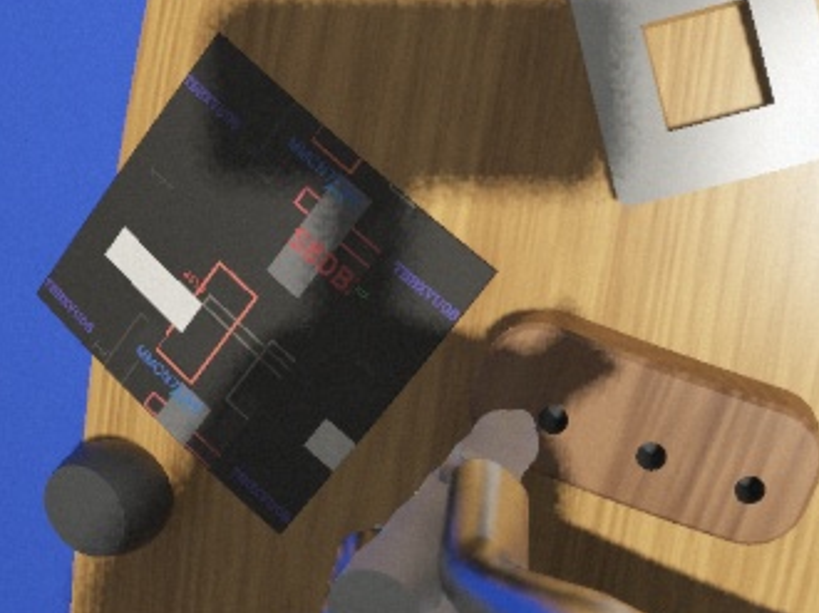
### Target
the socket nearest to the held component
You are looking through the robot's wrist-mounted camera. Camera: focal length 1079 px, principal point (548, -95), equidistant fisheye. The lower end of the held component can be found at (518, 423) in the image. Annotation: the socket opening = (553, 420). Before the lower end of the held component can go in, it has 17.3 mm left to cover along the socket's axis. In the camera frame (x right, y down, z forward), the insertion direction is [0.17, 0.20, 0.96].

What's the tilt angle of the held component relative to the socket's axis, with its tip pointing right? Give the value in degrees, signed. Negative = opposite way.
0

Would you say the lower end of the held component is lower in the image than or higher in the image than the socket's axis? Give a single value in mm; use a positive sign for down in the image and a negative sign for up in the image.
-3.9
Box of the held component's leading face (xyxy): [503, 408, 534, 438]
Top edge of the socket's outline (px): (553, 405)
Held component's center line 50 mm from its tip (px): (440, 526)
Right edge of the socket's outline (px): (568, 420)
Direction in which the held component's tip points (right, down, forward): [0.17, 0.19, 0.97]
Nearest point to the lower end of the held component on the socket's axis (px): (535, 445)
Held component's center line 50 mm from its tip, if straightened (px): (438, 521)
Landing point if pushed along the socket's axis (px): (537, 399)
